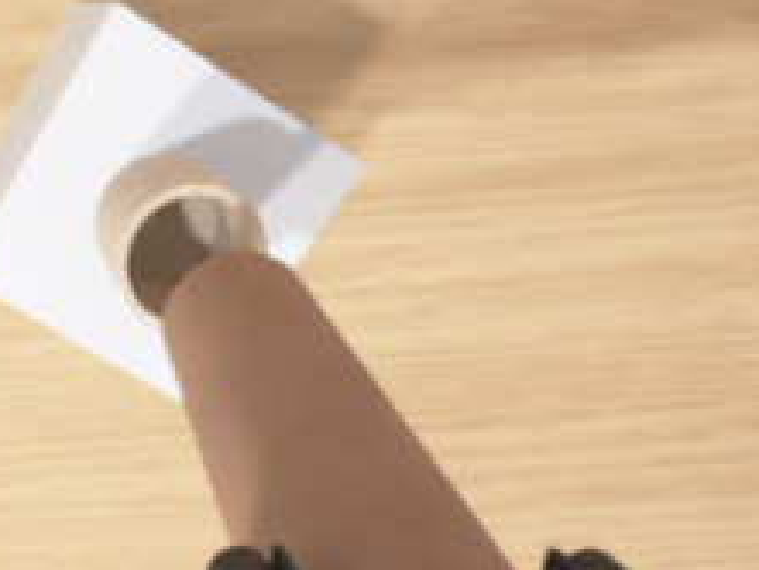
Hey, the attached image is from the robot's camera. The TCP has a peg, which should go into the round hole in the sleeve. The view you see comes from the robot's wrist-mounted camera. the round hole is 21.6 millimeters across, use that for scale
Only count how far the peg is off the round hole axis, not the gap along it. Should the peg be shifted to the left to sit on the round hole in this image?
Yes
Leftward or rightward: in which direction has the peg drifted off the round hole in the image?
Rightward
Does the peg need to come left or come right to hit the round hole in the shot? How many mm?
Left, 2 mm
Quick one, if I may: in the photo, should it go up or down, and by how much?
Up, 3 mm
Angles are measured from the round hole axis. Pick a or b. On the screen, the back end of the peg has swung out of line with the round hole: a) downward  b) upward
a
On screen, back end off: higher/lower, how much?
Lower, 4°
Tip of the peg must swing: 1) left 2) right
1
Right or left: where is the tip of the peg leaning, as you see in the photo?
right
